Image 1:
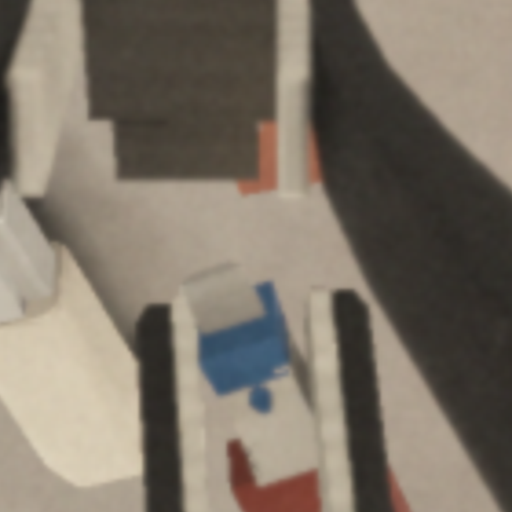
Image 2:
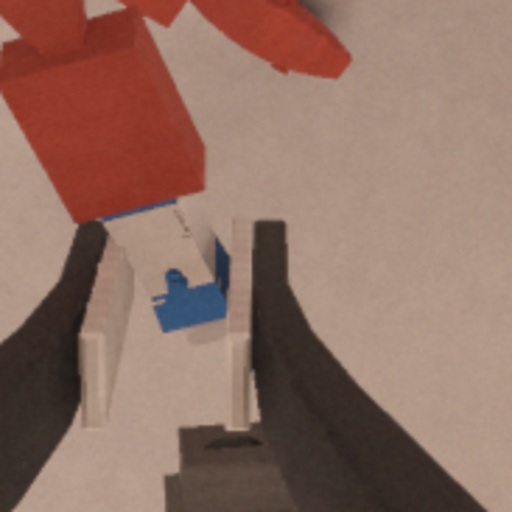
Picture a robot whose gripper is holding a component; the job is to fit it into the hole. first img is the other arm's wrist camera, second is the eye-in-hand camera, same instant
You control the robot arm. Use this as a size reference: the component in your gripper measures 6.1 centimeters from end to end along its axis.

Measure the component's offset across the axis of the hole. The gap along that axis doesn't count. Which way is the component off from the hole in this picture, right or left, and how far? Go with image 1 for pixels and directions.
Right, 1.3 mm
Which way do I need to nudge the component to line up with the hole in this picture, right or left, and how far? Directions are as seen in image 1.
Left, 1.3 mm
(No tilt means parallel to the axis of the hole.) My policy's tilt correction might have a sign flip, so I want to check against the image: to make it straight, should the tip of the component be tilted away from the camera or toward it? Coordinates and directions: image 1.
The tip should be tilted toward the camera.
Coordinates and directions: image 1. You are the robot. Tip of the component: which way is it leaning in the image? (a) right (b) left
b
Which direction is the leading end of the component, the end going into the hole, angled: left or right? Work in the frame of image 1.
left
